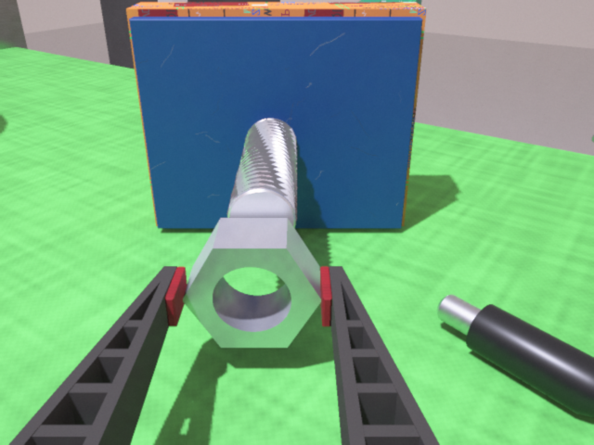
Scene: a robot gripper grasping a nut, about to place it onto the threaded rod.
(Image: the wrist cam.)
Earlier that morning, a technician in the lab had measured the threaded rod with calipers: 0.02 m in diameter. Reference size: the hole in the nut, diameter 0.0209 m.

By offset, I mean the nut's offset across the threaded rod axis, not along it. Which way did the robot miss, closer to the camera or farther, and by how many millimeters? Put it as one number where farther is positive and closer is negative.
+14.5 mm
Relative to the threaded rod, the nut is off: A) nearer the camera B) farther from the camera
B
